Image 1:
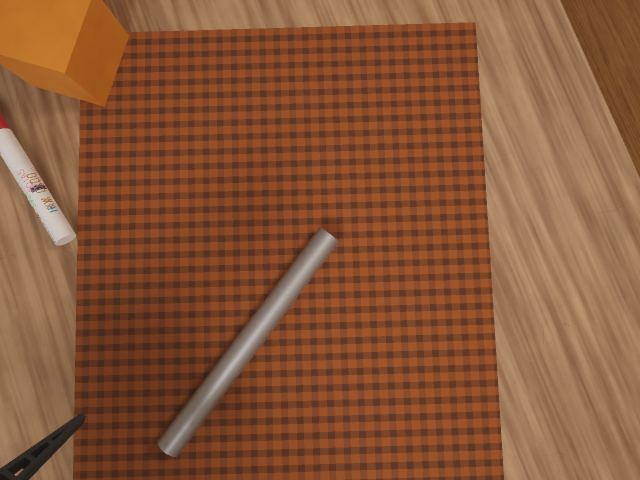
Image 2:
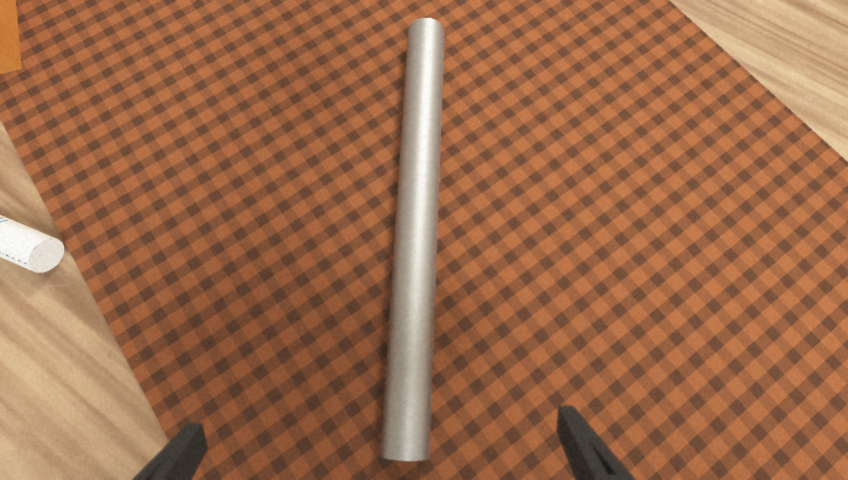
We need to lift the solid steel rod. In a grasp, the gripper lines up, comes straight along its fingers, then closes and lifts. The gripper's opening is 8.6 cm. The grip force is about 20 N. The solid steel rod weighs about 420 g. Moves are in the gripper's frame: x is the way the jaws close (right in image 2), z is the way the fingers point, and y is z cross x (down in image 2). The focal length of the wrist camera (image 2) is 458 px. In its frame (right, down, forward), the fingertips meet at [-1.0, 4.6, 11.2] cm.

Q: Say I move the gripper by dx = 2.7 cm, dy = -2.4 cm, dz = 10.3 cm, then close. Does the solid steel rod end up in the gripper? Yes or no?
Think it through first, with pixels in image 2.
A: Open fingertips: [355, 222] and [549, 214]
Their height above the table: 1.0 cm
Way in: clear.
The fingers overlap it by 1.3 cm from their tips.
Width at the pads: 1.8 cm
Once gripped, the pads press on it head-on.
Weight: about 420 g
Center of mass: [417, 213]
The pads can hold that.
Answer: Yes
